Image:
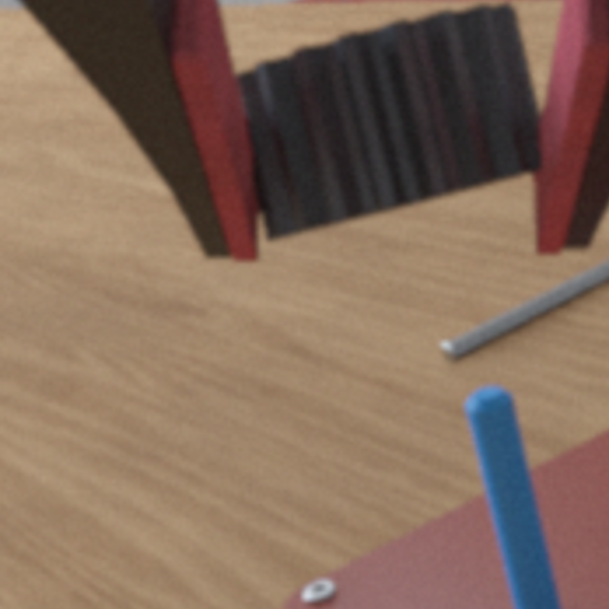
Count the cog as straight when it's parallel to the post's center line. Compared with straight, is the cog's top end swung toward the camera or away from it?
The top end is swung away from the camera.
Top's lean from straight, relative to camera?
16° away from the camera.
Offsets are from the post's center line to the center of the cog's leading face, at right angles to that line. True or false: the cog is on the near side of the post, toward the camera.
True
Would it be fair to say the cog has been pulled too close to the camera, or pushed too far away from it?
pulled
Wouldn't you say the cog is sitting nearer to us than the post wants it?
Yes
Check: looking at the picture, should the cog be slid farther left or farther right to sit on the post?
Farther right
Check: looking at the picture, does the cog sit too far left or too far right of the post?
Too far left
